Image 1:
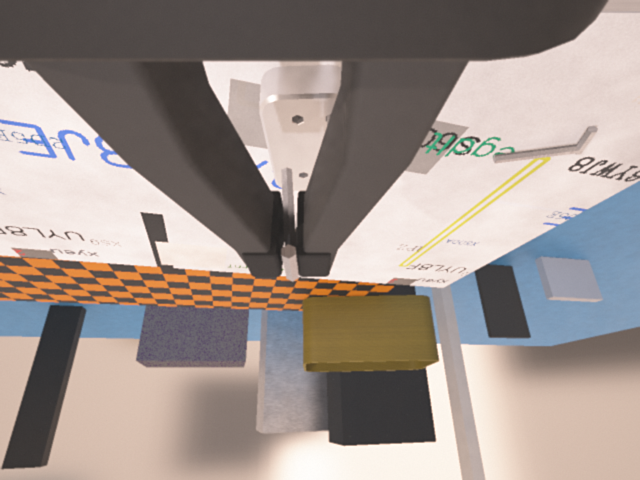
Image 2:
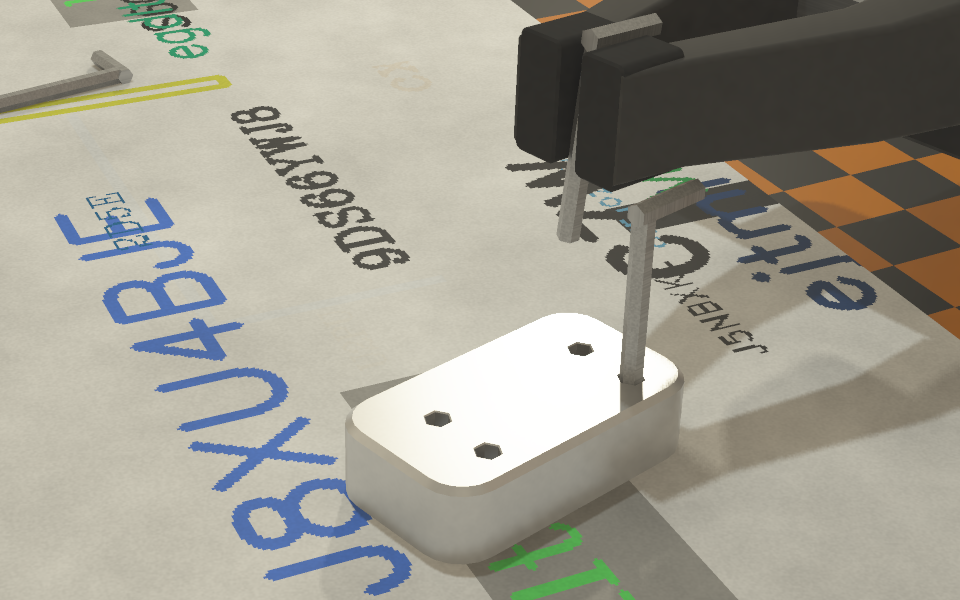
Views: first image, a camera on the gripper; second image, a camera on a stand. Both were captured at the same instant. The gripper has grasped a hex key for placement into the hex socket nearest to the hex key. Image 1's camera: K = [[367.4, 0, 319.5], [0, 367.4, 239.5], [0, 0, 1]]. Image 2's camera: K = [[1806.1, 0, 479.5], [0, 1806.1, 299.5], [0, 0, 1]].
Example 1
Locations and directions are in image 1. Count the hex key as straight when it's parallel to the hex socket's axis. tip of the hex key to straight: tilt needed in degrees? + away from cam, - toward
-4°
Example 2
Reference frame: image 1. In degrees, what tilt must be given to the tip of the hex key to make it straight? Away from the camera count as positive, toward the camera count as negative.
-4°
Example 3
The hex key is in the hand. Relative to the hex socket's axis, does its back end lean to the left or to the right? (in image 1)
right
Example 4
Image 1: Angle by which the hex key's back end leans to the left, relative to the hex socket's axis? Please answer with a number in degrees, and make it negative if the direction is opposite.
-3
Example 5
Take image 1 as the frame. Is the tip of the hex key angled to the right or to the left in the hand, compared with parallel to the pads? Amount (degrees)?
5° left
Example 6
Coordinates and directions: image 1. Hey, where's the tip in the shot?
(286, 170)
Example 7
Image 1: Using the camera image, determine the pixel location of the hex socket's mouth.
(297, 119)
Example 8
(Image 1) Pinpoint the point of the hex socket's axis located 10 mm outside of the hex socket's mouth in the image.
(297, 139)
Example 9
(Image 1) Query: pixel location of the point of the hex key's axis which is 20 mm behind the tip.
(289, 215)
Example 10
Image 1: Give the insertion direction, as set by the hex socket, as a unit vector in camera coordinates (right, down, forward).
[-0.02, -0.90, 0.43]
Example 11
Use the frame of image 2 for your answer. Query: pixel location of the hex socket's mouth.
(580, 349)
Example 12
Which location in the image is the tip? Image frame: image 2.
(567, 238)
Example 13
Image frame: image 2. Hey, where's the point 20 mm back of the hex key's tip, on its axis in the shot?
(582, 145)
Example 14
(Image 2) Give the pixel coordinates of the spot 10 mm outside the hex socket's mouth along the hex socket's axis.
(583, 305)
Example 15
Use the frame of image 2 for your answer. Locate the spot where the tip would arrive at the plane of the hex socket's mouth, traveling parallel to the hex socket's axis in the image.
(561, 342)
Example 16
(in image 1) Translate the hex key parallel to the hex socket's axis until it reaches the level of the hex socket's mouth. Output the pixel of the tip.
(287, 122)
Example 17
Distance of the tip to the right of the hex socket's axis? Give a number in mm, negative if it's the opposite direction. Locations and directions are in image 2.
-3.9
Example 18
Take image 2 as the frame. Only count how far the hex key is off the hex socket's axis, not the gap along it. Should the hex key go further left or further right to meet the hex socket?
right
